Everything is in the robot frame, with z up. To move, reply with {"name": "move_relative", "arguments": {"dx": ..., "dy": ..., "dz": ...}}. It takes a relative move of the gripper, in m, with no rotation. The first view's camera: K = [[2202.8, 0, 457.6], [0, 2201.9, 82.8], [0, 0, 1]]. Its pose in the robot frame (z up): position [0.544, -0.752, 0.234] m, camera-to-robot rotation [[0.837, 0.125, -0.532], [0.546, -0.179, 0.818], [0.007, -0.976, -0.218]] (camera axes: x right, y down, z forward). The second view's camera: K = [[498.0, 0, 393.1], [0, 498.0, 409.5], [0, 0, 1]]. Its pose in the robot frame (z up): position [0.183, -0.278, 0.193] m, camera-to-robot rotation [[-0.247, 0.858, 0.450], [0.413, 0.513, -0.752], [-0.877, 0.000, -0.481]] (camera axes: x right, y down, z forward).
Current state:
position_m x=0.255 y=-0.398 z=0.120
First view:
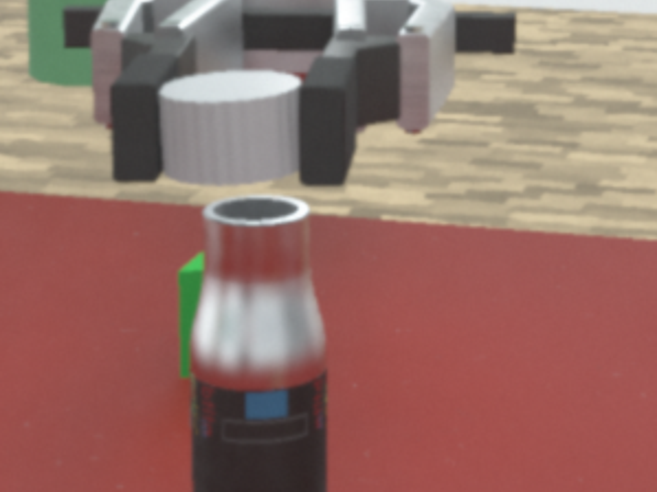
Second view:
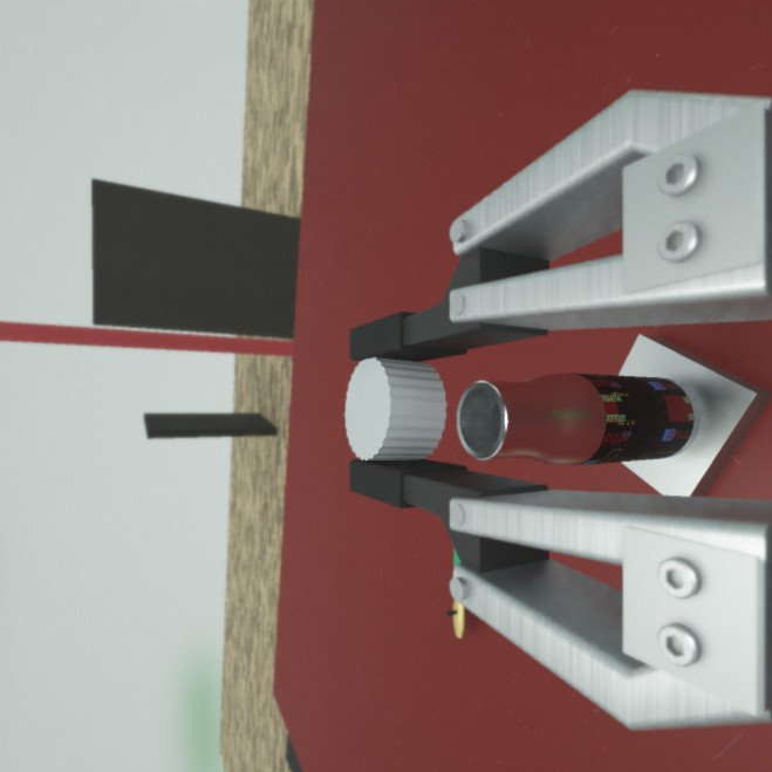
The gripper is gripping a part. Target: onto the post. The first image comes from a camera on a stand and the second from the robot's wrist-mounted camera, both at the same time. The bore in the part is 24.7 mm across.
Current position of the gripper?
x=0.255 y=-0.398 z=0.120
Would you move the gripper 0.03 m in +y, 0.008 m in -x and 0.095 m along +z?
{"name": "move_relative", "arguments": {"dx": -0.008, "dy": 0.030, "dz": 0.095}}
